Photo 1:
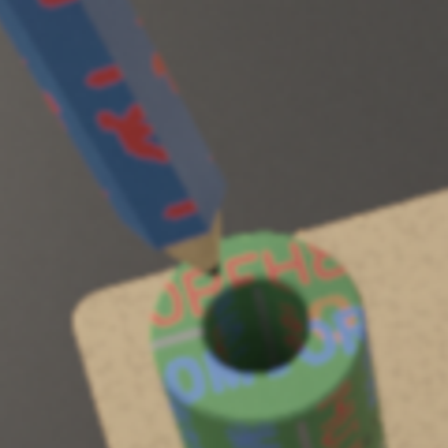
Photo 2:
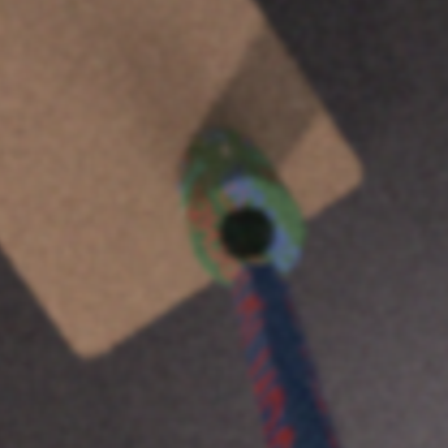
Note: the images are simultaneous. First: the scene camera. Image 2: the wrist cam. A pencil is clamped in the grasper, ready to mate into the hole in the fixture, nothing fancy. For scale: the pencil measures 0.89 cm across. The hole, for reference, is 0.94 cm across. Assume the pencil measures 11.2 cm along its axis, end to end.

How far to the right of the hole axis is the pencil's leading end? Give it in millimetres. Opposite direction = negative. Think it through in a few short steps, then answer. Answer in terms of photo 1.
Leading end at (214, 274), hole at (257, 325)
Gap along the axis ≈ 7.6 mm
Pushed straight in, it lands at (226, 319)
Its miss has a component of 27.9 px to the left
Scale that way ≈ 11.74 px/mm
Offset = 27.9 / 11.74 = 2.4 mm
So: -2.4

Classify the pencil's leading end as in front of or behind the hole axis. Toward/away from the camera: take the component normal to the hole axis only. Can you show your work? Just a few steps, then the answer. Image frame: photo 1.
Photo 1: leading end at (214, 274), hole at (257, 325)
Photo 2: leading end at (252, 259), hole at (247, 232)
Let g be the gap along the axis, d the offset away from photo 1's camera, and s the offset to the right in photo 1
s ≈ -2.4 mm
In photo 1 it looks 4.9 mm out along the axis: 0.5 g + 0.87 d + 0.01 s = 4.9
In photo 2 it looks -1.0 mm across the axis (right is positive): -0.99 d - 0.12 s = -1.0
Solving: g = 7.6 mm, d = 1.3 mm
So: behind

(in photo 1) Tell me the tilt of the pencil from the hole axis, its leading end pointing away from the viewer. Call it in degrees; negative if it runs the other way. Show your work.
If it were straight, the pencil would be seen about 31° from end-on
It's seen about 36° from end-on
Its rear end leans 36 - 31 = 5° away from the viewer, so its leading end points toward the viewer
So: -5

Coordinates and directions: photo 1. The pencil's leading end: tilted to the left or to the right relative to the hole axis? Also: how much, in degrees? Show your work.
Leading end at (214, 274)
30 mm back along its center line: (90, 56)
If it were straight, that would be at (158, 61)
The difference has a component of 64.7 px to the left
At about 13.97 px/mm, that's 64.7 / 13.97 = 4.6 mm
Its rear end leans asin(4.6 / 30) = 9° that way, so its leading end points to the right
So: 9° right
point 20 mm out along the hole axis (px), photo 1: (226, 199)
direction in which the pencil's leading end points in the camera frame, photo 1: [0.18, 0.40, 0.90]
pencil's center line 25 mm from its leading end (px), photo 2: (270, 324)
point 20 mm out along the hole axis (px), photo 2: (259, 258)
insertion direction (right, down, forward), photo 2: [0.04, -0.23, 0.97]
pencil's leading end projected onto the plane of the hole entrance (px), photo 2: (248, 249)
